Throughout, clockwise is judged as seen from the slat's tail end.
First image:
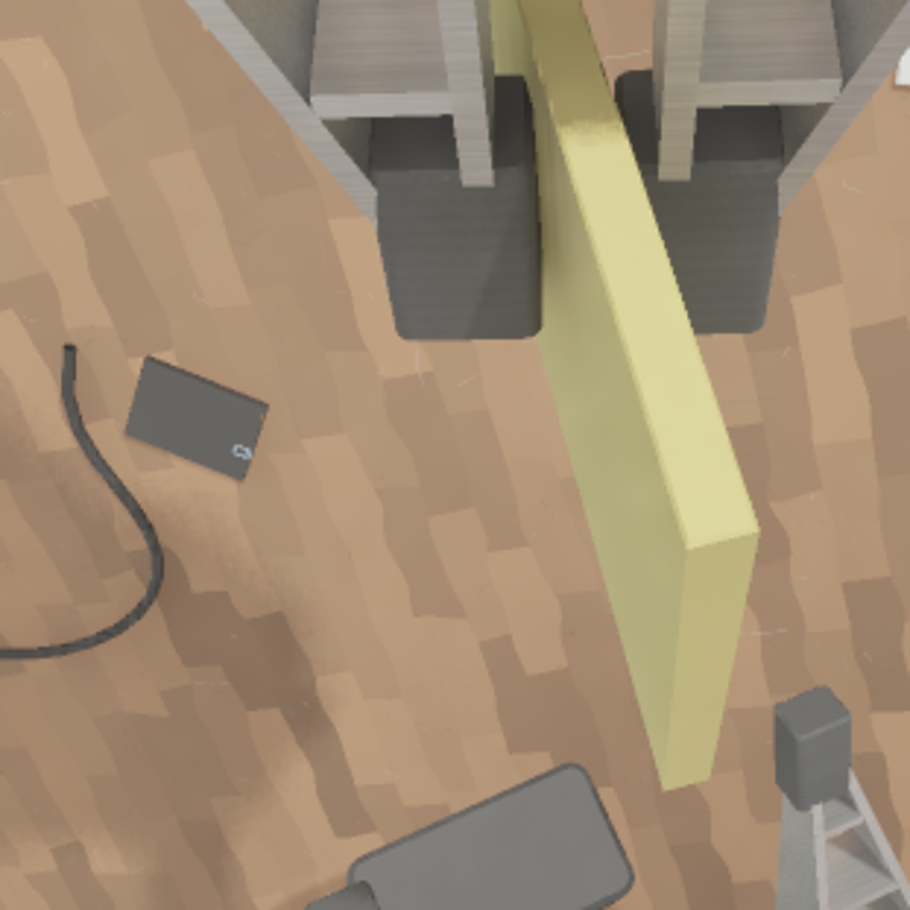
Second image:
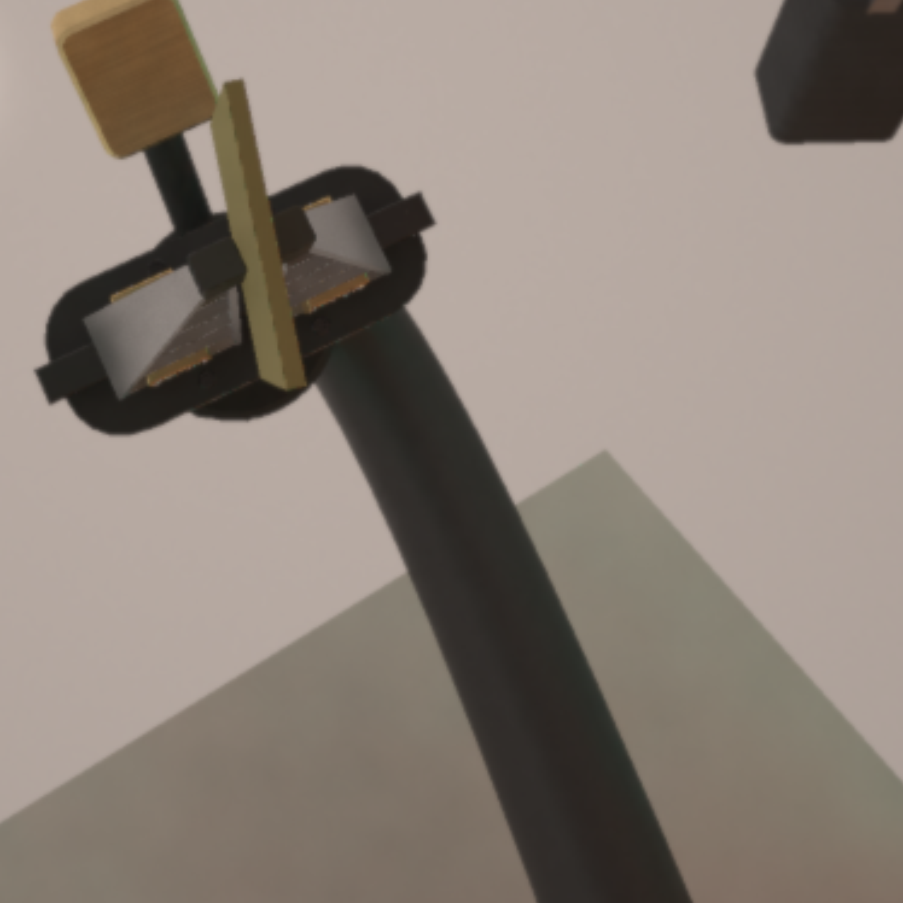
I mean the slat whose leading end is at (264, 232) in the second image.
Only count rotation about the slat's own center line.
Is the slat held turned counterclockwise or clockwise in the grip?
Counterclockwise
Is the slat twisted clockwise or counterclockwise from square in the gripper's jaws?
Counterclockwise
